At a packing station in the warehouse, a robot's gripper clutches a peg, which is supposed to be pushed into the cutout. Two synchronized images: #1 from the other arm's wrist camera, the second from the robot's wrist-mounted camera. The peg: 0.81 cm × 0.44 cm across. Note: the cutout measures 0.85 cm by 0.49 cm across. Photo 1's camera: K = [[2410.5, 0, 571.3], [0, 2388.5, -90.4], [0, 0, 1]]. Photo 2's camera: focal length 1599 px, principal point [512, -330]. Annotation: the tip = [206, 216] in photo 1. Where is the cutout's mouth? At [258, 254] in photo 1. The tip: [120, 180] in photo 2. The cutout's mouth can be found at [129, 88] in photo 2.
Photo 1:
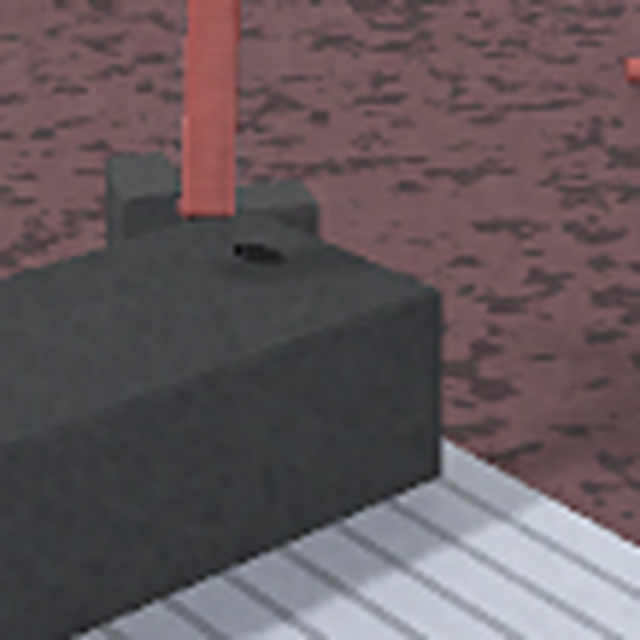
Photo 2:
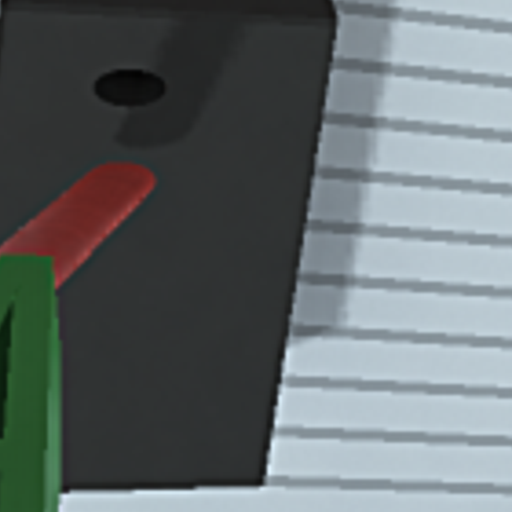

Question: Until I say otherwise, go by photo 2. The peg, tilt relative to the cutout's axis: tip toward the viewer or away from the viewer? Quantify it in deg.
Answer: 19 degrees away

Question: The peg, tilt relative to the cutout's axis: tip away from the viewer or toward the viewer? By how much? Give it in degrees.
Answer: 19 degrees away

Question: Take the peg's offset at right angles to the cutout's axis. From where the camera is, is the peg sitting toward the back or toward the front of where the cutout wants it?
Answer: back

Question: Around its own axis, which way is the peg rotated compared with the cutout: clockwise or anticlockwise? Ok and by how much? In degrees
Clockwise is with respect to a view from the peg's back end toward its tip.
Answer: 8 degrees anticlockwise

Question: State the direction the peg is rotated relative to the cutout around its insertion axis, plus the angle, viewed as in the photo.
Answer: counterclockwise, 8°

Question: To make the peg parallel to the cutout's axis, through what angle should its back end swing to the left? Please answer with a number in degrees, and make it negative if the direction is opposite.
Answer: -14

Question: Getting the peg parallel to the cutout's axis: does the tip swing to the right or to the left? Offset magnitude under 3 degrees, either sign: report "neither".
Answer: left
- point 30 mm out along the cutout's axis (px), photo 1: [257, 28]
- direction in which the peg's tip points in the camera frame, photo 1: [-0.01, 0.99, -0.16]
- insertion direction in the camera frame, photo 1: [-0.02, 0.97, 0.24]
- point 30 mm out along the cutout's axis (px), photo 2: [135, 229]
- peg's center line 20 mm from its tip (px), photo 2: [73, 225]
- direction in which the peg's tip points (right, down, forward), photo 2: [0.00, 0.09, 1.00]
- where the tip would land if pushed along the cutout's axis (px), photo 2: [119, 149]
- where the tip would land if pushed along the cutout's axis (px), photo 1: [207, 270]

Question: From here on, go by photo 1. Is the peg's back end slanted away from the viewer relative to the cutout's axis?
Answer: yes
